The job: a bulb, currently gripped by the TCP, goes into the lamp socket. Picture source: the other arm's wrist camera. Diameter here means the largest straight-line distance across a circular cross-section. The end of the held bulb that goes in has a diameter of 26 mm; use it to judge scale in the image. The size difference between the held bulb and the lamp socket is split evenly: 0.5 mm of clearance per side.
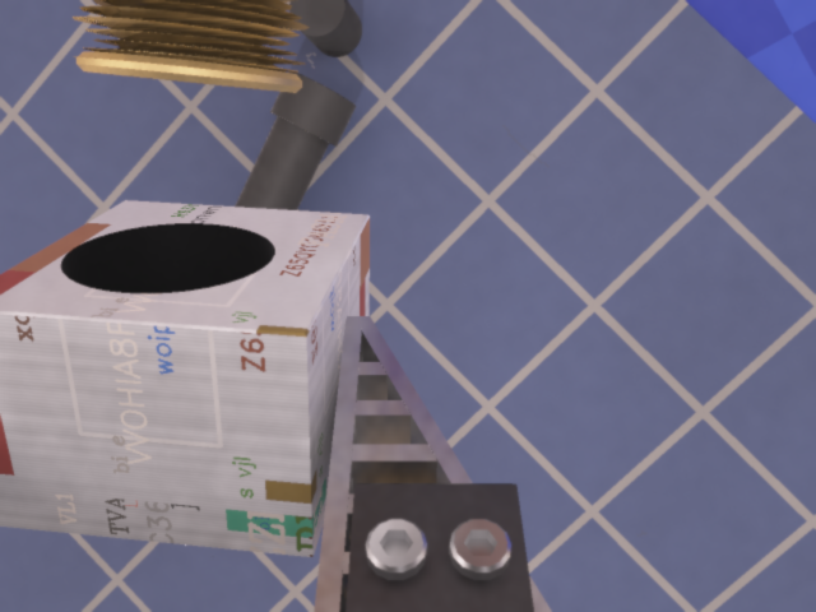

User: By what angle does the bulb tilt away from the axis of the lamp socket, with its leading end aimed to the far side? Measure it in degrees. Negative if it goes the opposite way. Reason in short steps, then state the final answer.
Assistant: If it were straight, the bulb would be seen about 83° from end-on
It's seen about 90° from end-on
Its rear end leans 90 - 83 = 7° to the far side, so its leading end points to the near side
=> -7
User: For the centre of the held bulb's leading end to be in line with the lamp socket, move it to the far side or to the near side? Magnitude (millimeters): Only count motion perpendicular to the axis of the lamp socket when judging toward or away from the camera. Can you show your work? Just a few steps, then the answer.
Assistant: Leading end at [194, 82], lamp socket at [172, 254]
Gap along the axis ≈ 22.4 mm
Pushed straight in, it lands at [209, 262]
Its miss has a component of 10.8 px to the near side
Scale that way ≈ 2.61 px/mm
Offset = 10.8 / 2.61 = 4.1 mm
=> Far side, 4.1 mm
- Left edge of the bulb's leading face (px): [84, 71]
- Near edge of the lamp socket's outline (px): [173, 292]
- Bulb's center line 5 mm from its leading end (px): [194, 37]
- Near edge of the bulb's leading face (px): [198, 82]
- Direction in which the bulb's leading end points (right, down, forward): [-0.10, 0.96, 0.26]
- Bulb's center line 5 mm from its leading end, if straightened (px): [190, 37]
